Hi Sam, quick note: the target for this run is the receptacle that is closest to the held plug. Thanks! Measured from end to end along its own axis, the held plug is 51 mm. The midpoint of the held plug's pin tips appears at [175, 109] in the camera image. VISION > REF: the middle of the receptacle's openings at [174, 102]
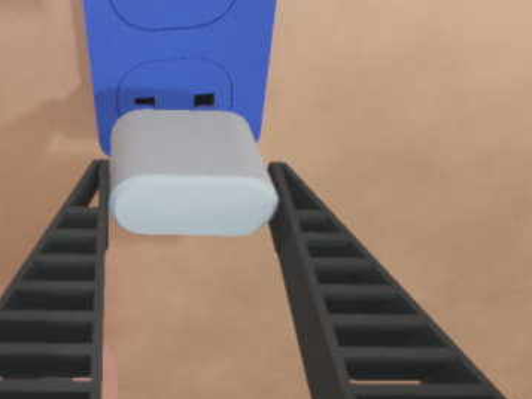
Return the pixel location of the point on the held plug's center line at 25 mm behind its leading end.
[182, 152]
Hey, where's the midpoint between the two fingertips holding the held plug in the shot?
[187, 173]
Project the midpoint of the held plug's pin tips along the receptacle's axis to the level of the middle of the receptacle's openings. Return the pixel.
[171, 90]
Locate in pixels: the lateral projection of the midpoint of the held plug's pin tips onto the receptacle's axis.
[178, 122]
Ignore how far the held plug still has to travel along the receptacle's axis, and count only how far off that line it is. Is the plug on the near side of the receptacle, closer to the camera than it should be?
Yes
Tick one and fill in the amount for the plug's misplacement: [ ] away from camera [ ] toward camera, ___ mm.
Toward camera, 5.2 mm
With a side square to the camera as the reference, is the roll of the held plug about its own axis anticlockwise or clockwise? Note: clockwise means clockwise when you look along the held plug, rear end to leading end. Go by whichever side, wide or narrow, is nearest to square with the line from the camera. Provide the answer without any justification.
clockwise
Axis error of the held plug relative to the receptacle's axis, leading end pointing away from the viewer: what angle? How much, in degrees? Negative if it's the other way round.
0
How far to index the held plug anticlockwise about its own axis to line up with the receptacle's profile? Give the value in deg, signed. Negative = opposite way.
5
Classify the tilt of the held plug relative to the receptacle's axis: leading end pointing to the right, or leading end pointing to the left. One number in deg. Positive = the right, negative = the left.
0
